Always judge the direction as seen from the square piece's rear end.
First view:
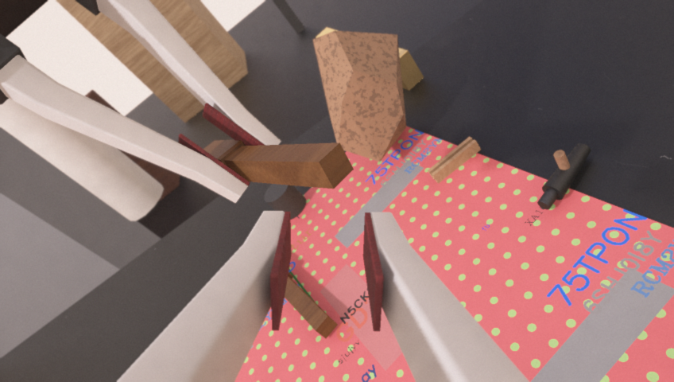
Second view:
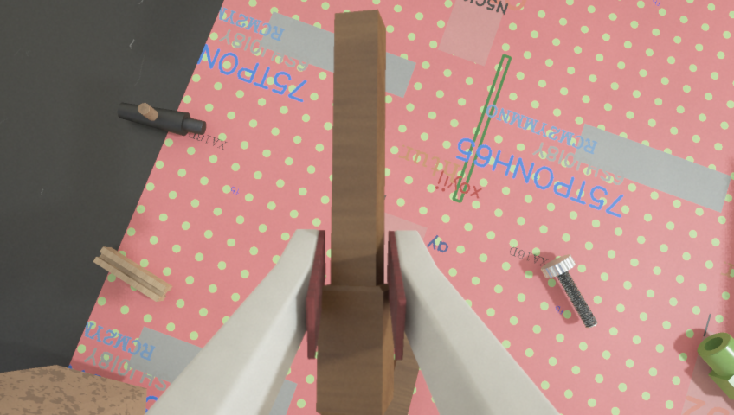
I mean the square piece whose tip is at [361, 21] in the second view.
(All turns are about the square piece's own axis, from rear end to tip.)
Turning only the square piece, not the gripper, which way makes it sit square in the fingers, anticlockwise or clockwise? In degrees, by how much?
Clockwise, 14 degrees
